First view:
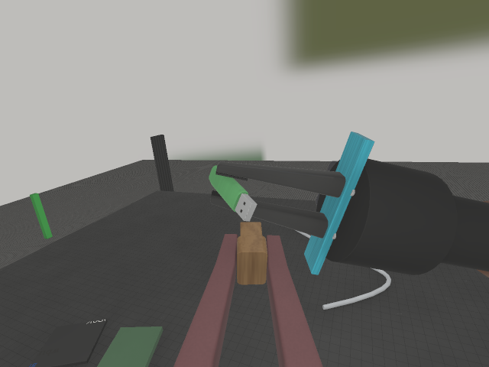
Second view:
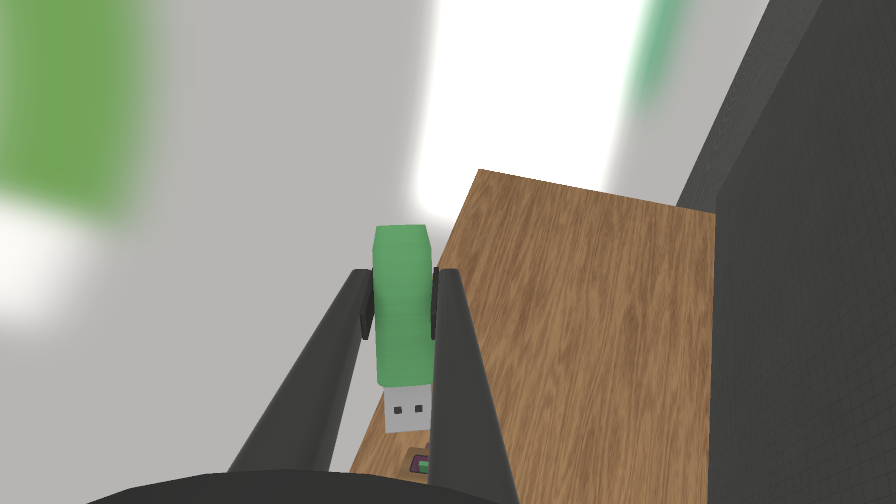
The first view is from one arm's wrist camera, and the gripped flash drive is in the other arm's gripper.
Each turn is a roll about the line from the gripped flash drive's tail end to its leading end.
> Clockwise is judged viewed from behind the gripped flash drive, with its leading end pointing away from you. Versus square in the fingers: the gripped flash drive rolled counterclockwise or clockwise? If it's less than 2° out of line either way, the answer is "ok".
counterclockwise
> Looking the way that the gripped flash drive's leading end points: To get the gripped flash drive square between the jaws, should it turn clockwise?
yes
